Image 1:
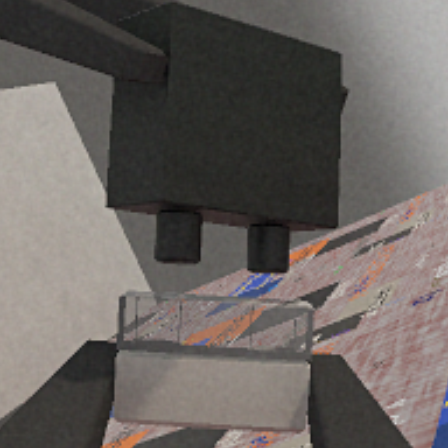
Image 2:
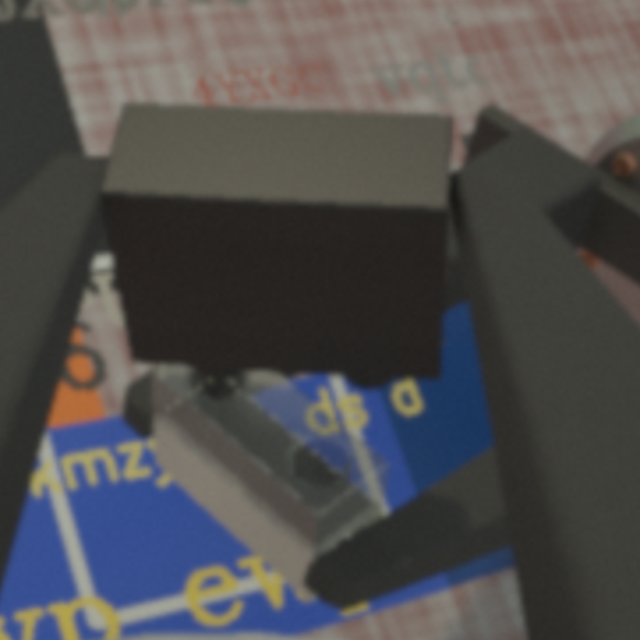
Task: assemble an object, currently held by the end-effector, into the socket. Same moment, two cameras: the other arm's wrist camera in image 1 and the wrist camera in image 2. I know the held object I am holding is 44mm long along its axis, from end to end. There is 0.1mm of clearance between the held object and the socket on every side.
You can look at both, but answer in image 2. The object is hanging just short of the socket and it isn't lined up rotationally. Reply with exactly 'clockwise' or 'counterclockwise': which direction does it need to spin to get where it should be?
clockwise

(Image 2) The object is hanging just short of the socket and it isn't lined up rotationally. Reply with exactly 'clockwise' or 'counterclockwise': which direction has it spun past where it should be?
counterclockwise

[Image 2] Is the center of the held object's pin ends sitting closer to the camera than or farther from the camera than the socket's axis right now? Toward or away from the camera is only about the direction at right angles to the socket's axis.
farther

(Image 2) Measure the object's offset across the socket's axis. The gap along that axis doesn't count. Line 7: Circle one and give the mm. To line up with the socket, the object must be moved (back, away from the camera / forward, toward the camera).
Forward, toward the camera, 5 mm

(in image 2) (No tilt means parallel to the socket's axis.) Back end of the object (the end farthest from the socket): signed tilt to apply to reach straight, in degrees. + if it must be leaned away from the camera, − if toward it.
5.0°

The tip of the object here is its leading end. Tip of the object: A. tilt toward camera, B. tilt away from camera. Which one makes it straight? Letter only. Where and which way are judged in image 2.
A

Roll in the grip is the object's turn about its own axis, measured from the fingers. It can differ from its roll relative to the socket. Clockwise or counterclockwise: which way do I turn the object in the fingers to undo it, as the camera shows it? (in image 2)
counterclockwise

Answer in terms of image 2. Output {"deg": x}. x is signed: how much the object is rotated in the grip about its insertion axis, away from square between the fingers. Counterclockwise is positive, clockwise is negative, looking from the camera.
{"deg": -4.6}

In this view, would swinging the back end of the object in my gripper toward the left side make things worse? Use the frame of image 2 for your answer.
Yes

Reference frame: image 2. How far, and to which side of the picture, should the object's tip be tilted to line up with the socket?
4.5° to the left

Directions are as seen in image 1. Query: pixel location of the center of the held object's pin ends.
[223, 268]

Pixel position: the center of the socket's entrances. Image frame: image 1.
[217, 298]

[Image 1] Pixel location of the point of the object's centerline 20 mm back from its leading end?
[228, 160]

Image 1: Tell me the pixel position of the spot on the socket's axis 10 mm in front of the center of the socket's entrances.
[220, 245]

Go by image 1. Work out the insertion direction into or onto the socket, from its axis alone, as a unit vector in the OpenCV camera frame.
[-0.05, 1.00, 0.02]

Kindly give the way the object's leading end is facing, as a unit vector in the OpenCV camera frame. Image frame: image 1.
[-0.06, 0.99, -0.10]

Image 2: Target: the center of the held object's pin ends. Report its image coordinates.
[293, 365]

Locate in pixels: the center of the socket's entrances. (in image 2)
[268, 415]

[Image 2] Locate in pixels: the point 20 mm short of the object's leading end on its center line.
[287, 278]

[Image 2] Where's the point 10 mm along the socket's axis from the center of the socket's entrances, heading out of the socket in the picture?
[270, 370]

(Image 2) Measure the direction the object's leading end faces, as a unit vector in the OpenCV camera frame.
[0.09, 0.78, 0.61]

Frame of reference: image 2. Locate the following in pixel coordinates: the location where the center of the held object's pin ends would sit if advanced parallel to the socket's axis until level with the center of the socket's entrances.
[292, 392]

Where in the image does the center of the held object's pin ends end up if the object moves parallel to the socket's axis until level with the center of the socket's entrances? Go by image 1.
[221, 301]
